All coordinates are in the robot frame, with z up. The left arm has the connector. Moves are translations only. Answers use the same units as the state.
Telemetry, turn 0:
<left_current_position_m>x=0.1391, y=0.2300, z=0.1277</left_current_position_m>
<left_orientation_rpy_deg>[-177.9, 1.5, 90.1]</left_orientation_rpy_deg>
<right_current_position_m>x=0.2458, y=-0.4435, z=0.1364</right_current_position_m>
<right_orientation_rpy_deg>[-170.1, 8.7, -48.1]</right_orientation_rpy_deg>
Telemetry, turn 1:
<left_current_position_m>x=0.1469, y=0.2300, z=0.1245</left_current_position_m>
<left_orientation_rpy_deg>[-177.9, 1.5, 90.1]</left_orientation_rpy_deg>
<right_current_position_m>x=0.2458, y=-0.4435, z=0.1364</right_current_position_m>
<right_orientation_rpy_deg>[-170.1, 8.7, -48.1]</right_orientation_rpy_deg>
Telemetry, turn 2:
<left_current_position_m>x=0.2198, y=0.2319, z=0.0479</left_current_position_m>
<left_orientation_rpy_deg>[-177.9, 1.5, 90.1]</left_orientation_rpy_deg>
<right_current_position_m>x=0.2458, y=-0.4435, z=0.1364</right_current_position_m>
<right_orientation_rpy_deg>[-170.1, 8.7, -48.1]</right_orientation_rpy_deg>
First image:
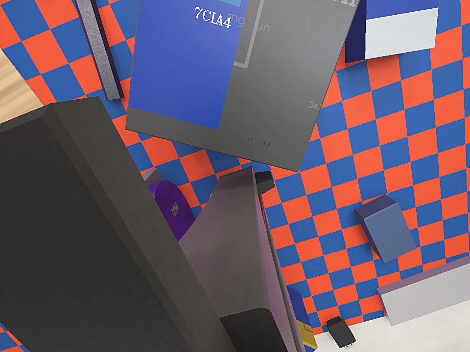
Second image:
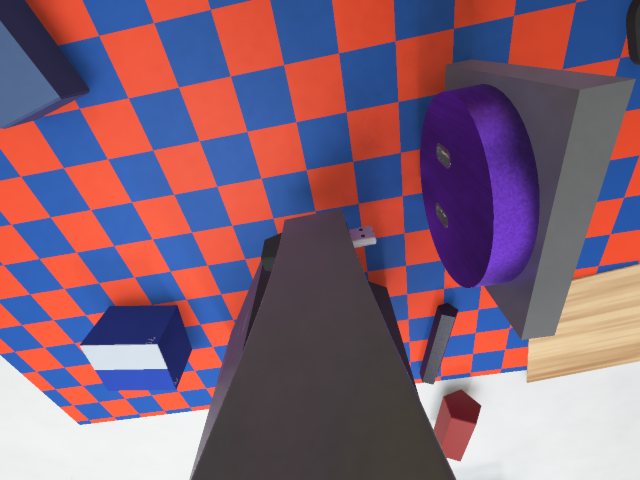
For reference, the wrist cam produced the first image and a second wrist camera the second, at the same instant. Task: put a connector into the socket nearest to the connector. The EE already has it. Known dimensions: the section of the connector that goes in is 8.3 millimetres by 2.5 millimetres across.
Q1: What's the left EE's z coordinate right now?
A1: 0.0479
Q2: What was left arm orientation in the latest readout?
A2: [-177.9, 1.5, 90.1]
